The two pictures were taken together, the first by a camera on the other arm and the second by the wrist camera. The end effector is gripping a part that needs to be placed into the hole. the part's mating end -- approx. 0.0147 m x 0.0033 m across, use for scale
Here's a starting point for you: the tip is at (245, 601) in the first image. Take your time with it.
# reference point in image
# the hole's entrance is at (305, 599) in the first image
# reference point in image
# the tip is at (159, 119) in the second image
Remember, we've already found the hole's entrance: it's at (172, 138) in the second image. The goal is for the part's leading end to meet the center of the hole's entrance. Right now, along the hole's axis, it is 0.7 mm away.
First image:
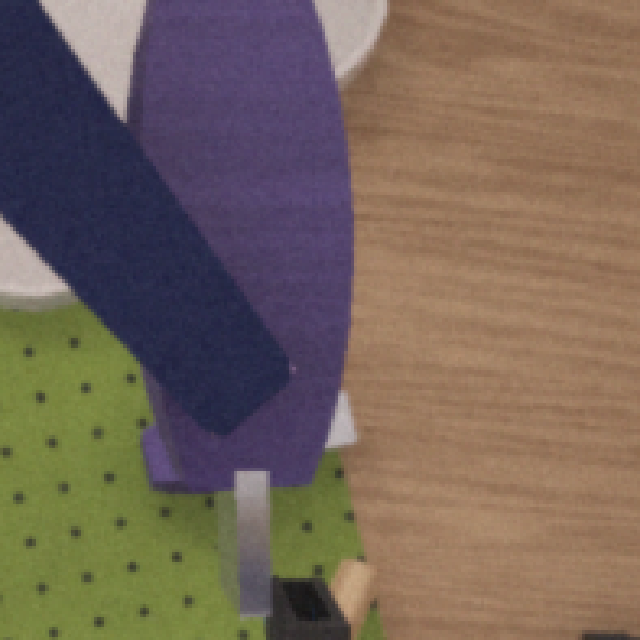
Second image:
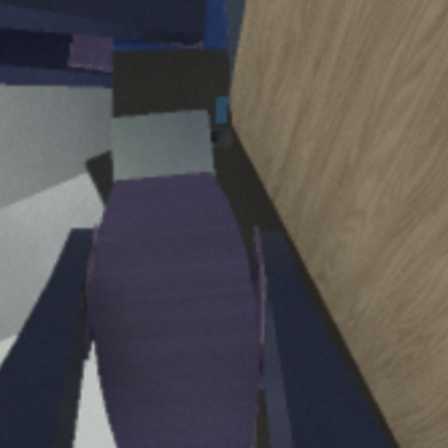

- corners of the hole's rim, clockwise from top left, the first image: (280, 582), (311, 580), (332, 618), (298, 620)
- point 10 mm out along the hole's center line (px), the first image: (303, 509)
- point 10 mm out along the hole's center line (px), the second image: (173, 194)
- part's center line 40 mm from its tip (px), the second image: (180, 367)
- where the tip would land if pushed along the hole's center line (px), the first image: (245, 608)
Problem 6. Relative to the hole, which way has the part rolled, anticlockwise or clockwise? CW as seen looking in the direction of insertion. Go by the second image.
anticlockwise
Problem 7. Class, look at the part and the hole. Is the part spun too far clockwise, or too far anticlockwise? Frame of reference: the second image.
anticlockwise
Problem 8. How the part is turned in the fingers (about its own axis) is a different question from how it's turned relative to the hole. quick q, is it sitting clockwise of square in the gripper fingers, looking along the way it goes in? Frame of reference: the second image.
no
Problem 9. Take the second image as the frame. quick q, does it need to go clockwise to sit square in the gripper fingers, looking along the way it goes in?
yes
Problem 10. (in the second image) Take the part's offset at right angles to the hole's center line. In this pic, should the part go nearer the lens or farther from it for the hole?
Farther
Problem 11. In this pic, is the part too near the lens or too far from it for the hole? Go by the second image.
Too near
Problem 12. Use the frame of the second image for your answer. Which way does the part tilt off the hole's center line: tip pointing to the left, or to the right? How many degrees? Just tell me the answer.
left, 3°
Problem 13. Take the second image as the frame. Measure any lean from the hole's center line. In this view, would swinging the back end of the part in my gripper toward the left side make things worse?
No
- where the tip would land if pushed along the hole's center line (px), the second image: (159, 115)
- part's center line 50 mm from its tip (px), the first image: (225, 86)
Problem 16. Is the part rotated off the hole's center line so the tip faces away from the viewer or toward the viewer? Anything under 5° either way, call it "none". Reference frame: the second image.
none
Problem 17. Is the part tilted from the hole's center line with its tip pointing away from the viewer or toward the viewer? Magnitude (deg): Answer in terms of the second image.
0°
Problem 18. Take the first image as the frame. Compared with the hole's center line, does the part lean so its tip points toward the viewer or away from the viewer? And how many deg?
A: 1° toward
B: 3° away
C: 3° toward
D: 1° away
C
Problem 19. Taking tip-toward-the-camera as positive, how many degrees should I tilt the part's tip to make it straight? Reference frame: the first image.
-3 degrees
